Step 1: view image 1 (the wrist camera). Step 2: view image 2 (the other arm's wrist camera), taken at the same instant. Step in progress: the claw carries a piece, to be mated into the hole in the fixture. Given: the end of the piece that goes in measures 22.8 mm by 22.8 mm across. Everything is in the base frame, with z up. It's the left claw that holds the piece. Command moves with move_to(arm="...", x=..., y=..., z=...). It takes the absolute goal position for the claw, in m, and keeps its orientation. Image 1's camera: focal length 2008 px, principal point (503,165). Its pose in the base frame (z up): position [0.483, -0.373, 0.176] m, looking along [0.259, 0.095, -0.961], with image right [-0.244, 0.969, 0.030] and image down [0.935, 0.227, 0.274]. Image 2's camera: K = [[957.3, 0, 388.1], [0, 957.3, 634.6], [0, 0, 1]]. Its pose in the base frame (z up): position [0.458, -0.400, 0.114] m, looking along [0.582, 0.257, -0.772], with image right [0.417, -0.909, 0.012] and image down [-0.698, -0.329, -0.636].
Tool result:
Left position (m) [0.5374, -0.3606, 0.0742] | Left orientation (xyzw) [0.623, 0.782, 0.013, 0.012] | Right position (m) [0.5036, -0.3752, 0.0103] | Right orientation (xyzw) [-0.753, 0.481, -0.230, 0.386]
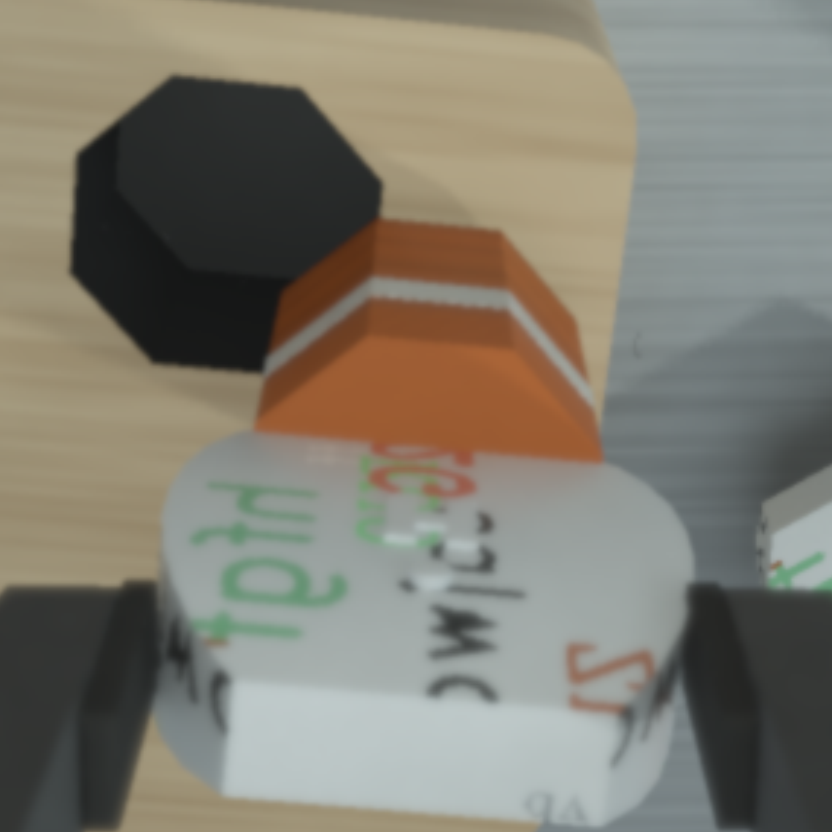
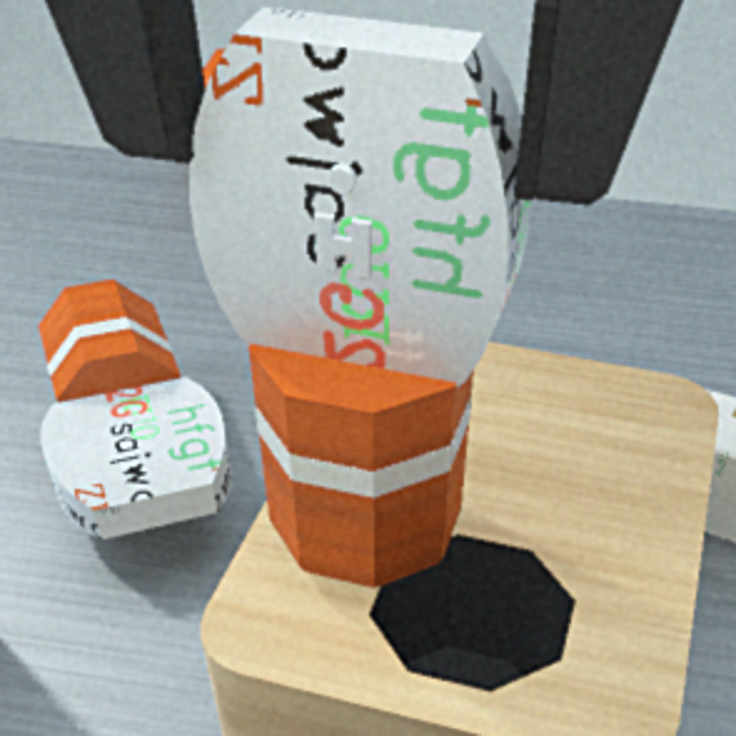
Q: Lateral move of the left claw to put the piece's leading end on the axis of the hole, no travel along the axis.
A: move_to(arm="left", x=0.5315, y=-0.3780, z=0.0742)

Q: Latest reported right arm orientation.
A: [-0.753, 0.481, -0.230, 0.386]

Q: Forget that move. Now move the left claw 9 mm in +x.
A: move_to(arm="left", x=0.5464, y=-0.3606, z=0.0742)
